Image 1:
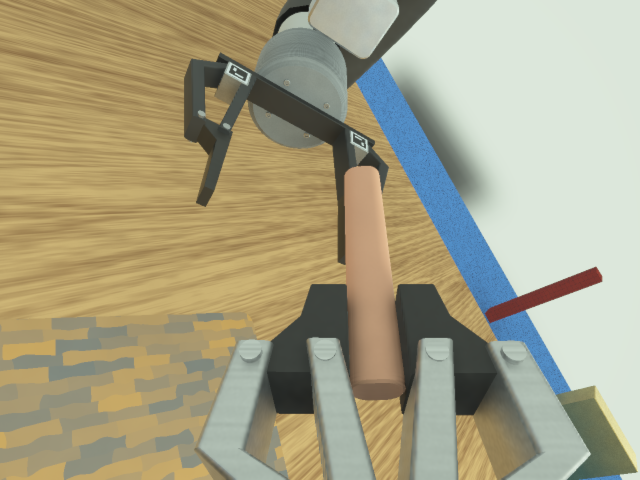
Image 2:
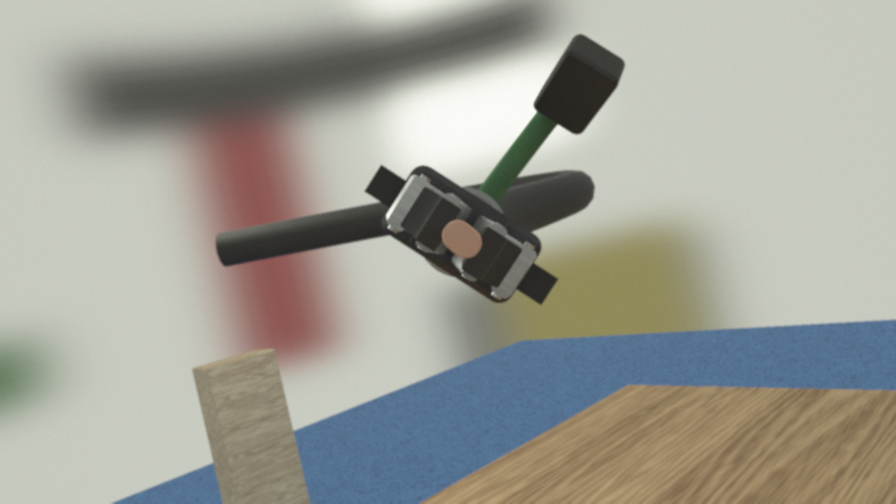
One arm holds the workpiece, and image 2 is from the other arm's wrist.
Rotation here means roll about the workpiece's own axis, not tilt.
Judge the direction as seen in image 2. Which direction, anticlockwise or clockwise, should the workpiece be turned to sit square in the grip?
Anticlockwise
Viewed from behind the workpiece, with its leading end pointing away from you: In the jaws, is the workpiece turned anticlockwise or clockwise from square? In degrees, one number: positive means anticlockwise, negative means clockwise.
+7
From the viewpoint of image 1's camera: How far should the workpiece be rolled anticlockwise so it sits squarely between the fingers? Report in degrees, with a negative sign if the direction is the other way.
-7
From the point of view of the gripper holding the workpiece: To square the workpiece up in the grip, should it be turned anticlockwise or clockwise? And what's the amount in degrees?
7° clockwise
